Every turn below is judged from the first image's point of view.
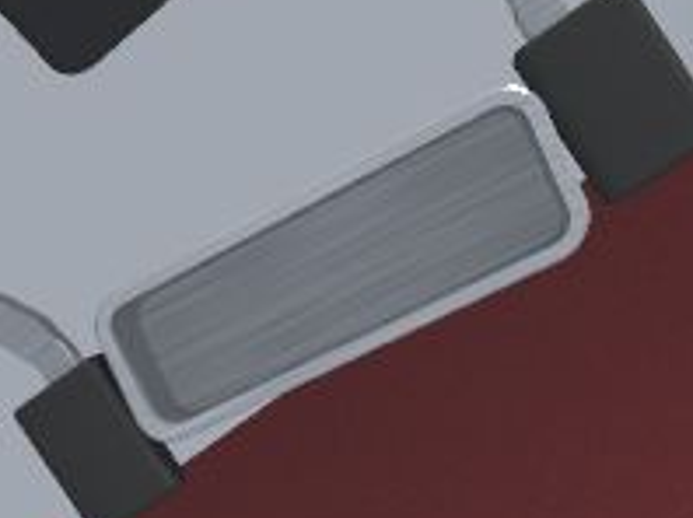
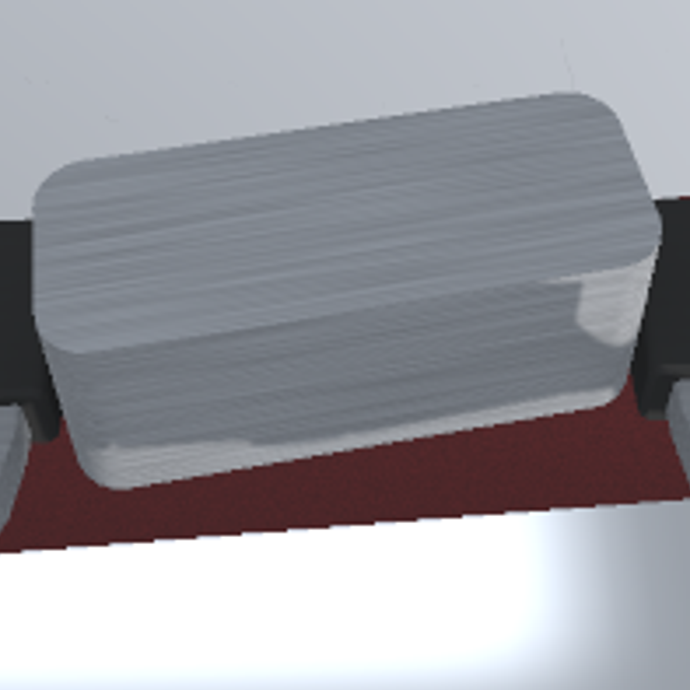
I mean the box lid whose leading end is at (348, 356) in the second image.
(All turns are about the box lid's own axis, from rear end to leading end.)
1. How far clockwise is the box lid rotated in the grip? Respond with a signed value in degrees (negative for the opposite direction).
8

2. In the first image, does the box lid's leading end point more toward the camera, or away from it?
Toward
